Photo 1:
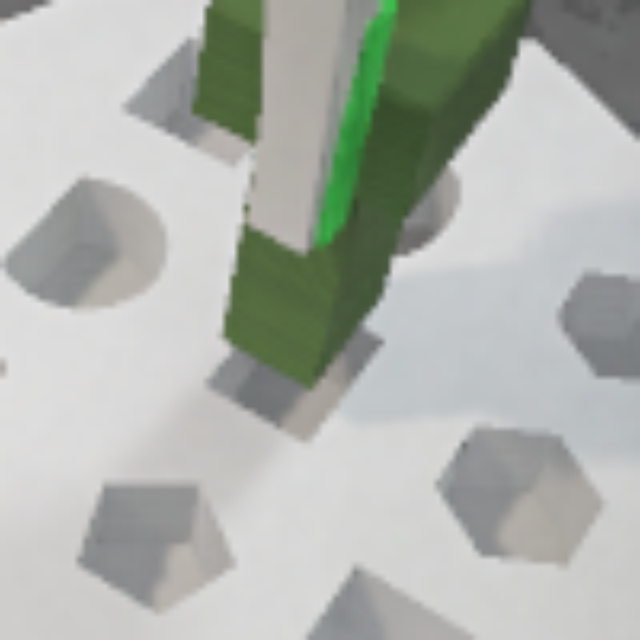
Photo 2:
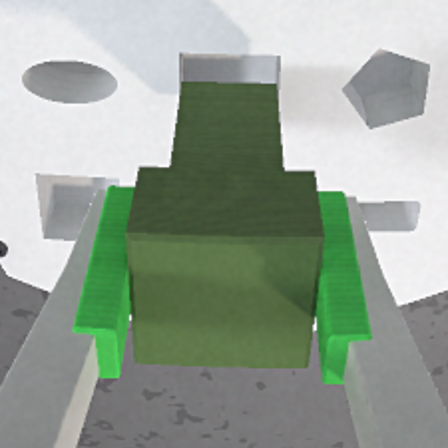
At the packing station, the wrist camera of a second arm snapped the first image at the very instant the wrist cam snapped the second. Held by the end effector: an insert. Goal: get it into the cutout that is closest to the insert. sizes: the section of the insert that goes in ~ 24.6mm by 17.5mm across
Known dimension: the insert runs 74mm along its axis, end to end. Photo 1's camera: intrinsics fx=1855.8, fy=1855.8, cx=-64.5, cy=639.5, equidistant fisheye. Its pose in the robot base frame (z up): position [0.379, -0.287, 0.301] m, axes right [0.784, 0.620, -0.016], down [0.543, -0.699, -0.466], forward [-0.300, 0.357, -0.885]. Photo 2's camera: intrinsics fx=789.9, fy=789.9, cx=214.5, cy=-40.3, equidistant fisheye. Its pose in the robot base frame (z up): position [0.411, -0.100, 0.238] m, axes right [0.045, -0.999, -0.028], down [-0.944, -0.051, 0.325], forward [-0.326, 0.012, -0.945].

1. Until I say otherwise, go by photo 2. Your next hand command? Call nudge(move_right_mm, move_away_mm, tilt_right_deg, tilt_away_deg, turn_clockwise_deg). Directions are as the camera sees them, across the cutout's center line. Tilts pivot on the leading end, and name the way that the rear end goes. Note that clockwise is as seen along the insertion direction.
nudge(0.0, -0.7, 0, 0, 0)
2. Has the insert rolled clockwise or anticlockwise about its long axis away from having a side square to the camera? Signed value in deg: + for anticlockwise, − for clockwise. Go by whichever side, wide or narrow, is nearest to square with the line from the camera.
0.0
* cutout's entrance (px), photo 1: (296, 361)
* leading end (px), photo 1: (302, 317)
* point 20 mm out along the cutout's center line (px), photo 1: (313, 289)
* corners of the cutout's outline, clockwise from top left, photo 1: (285, 283), (385, 340), (307, 445), (203, 384)
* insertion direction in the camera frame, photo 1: [0.02, 0.47, 0.88]
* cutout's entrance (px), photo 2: (229, 87)
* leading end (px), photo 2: (228, 111)
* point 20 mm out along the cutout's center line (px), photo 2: (228, 125)
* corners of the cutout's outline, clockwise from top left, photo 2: (178, 52), (281, 55), (277, 121), (179, 118)
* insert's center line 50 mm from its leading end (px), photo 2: (225, 229)
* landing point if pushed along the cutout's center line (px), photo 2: (229, 90)
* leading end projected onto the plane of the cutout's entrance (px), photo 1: (292, 359)
